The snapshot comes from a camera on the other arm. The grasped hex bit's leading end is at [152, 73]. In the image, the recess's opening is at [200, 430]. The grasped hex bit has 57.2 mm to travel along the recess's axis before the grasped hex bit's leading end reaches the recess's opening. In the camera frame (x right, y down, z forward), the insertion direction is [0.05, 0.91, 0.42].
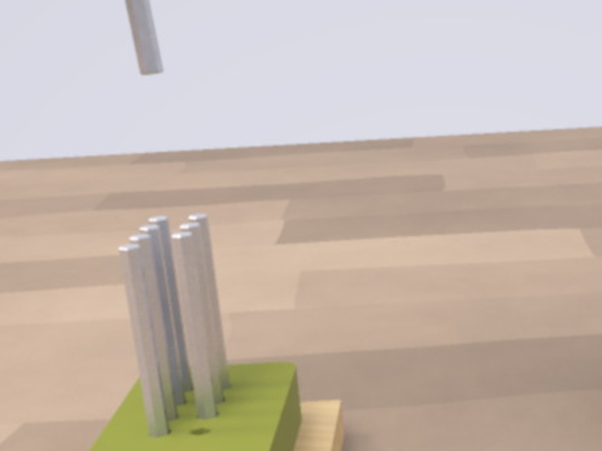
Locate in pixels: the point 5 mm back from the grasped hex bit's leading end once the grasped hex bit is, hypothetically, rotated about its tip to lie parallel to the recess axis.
[147, 38]

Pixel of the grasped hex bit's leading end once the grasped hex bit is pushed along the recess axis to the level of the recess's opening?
[203, 425]

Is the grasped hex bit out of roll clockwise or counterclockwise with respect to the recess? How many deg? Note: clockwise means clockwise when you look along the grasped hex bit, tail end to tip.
14.6° clockwise

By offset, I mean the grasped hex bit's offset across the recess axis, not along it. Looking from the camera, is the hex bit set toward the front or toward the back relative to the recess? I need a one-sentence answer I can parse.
It is set toward the back.

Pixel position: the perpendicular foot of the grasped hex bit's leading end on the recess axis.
[148, 75]

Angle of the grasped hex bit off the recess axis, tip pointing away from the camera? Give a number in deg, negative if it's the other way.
-1.8

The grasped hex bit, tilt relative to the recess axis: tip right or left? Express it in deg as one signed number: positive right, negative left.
3.5

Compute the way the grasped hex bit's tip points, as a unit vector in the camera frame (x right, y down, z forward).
[0.12, 0.91, 0.40]

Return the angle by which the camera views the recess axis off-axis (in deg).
70.0

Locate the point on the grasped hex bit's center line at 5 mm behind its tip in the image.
[145, 39]

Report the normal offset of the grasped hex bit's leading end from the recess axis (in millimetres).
3
